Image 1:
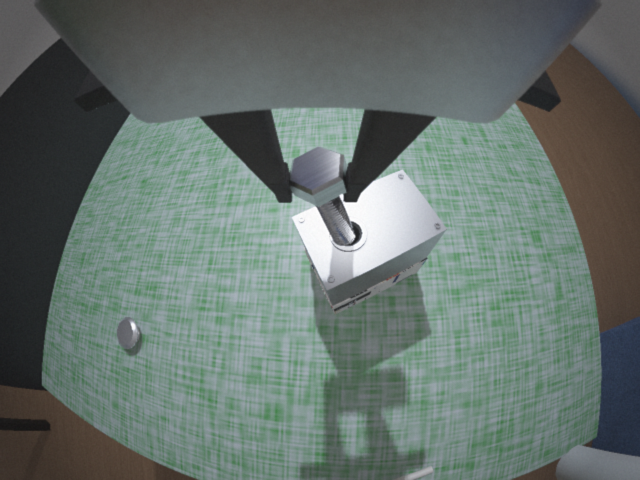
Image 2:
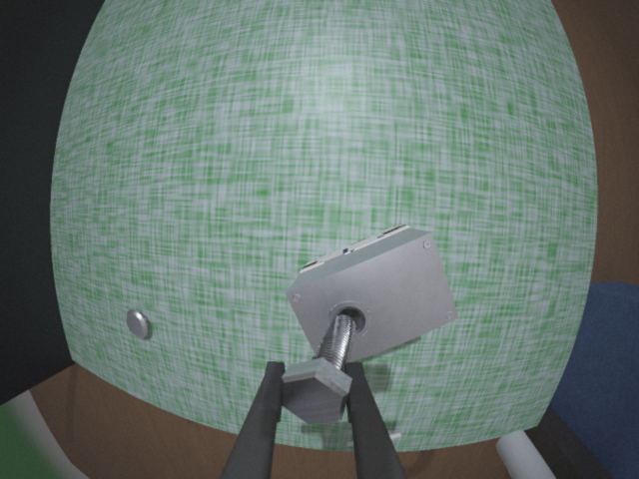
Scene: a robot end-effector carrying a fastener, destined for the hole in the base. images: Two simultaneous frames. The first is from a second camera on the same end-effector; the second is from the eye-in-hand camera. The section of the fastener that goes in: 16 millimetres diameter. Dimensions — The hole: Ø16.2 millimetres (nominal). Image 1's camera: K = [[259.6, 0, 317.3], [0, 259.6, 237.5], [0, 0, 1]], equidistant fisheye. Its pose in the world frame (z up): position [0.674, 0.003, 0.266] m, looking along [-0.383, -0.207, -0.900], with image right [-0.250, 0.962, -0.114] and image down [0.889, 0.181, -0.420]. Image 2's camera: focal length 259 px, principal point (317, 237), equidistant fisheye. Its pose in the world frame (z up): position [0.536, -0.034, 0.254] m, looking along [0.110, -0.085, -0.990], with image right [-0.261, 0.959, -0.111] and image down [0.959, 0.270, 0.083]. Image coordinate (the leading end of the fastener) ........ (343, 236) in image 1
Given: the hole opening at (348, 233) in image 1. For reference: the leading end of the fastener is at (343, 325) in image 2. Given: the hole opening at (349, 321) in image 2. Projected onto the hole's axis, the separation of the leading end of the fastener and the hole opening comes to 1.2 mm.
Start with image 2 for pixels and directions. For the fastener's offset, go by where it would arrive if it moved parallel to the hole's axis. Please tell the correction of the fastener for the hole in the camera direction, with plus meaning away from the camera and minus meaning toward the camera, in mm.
-2.5 mm
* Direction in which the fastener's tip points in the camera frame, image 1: [0.25, 0.41, 0.88]
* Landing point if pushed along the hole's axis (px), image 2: (343, 325)
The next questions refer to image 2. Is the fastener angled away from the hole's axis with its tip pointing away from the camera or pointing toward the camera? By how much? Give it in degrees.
0 deg
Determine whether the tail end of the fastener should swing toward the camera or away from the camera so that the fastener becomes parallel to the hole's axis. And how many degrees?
0 deg
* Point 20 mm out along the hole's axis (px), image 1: (347, 218)
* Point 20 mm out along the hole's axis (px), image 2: (349, 335)
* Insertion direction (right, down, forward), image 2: [0.11, -0.08, 0.99]
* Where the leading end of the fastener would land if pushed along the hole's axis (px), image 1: (343, 236)
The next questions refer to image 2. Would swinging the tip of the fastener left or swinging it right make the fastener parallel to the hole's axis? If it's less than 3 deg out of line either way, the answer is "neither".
Left
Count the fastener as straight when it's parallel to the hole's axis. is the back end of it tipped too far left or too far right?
left
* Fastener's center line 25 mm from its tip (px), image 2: (335, 344)
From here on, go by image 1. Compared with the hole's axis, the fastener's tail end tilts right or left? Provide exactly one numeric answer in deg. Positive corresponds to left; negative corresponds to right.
+8
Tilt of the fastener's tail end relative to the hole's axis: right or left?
Left
